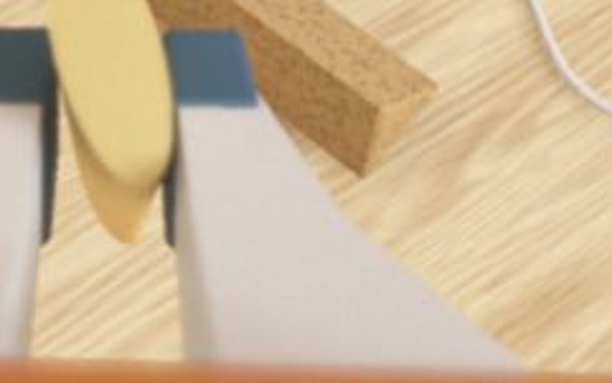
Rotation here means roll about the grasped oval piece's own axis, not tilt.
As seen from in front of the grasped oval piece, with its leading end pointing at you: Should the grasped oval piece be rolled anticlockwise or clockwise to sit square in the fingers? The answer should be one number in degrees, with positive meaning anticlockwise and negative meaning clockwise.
+16
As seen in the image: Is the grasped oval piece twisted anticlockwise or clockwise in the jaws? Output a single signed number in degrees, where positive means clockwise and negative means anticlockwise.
-16
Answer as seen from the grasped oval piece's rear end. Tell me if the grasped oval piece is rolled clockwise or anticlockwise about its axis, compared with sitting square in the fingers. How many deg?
16° anticlockwise
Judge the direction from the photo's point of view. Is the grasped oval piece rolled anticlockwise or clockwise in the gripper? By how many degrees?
16° anticlockwise
